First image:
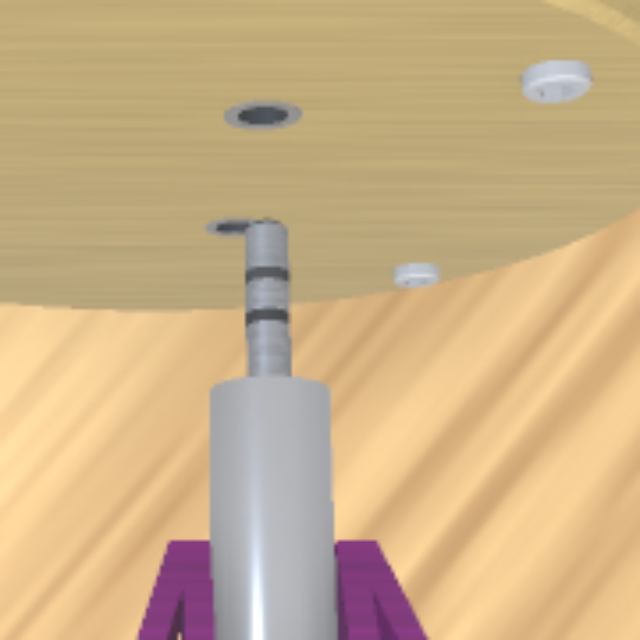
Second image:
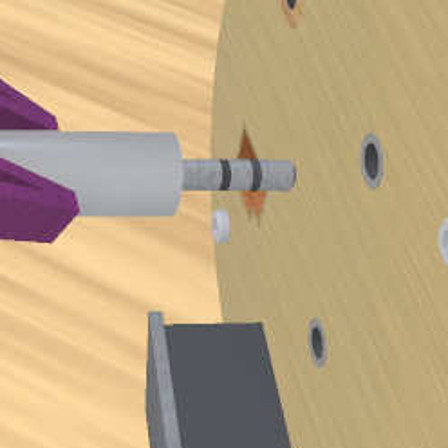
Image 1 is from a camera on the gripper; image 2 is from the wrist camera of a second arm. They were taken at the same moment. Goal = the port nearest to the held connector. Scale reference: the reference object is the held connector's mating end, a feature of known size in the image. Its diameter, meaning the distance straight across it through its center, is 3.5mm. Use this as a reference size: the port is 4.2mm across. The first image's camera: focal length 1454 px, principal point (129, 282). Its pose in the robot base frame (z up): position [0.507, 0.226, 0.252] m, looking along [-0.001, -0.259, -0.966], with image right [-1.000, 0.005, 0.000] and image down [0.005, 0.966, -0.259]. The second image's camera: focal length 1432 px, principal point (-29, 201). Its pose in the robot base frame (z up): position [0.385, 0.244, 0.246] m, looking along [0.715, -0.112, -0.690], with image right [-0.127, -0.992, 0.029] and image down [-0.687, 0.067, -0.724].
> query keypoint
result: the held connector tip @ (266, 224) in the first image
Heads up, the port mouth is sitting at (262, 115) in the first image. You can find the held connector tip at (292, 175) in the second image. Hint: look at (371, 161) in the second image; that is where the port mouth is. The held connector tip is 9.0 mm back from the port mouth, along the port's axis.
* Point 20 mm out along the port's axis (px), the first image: (268, 354)
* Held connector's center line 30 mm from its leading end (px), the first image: (272, 600)
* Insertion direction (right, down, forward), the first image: [0.00, -0.97, 0.26]
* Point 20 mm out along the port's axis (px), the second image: (196, 172)
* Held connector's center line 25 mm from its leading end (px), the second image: (72, 173)
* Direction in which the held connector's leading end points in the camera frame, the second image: [0.99, 0.00, 0.15]
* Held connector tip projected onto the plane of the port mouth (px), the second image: (369, 170)
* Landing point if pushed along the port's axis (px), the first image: (263, 121)
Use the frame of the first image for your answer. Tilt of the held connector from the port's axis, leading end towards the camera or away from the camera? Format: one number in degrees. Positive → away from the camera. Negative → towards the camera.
5
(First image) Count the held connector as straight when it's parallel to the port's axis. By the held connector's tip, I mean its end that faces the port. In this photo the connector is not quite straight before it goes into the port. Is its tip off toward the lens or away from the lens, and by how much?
Away from the lens, 5°
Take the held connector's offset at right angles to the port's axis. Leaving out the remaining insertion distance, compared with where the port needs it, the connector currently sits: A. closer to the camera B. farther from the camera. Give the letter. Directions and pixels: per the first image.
B
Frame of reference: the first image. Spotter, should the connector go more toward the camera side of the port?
Yes
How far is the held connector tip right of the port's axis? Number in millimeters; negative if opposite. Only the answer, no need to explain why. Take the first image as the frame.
0
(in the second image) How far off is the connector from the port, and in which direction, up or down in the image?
1 mm down
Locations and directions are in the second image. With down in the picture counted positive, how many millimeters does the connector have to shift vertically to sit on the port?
-1 mm
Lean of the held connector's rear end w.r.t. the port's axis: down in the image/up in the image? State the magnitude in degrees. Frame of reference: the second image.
Up, 4°
